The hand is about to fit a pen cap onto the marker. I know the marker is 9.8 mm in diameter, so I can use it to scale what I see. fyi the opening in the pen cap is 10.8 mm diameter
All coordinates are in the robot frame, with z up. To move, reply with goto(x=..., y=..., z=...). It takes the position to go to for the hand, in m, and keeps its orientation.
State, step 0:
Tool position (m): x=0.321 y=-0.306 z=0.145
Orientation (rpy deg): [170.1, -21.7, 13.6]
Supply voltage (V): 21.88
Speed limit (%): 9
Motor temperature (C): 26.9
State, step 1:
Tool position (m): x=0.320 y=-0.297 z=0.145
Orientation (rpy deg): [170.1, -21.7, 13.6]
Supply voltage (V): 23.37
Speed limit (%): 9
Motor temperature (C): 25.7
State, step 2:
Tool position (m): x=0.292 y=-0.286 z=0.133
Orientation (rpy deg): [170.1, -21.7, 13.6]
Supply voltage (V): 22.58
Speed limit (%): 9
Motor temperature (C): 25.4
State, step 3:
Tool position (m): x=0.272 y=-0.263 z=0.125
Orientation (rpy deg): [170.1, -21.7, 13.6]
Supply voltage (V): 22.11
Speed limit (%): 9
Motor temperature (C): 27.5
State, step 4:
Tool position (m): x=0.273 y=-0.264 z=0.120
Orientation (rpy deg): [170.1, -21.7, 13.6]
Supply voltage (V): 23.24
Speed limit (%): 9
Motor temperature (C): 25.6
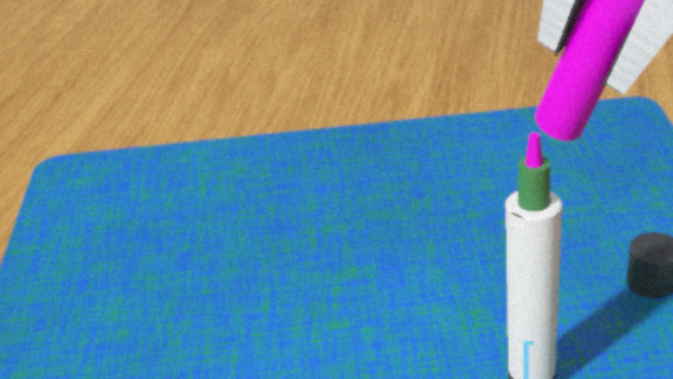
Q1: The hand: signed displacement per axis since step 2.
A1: x=-0.019 y=0.022 z=-0.013

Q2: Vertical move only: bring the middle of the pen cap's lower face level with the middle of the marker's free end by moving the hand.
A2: goto(x=0.273, y=-0.264, z=0.115)

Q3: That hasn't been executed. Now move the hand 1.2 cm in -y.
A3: goto(x=0.273, y=-0.276, z=0.120)

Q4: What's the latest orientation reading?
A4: [170.1, -21.7, 13.6]
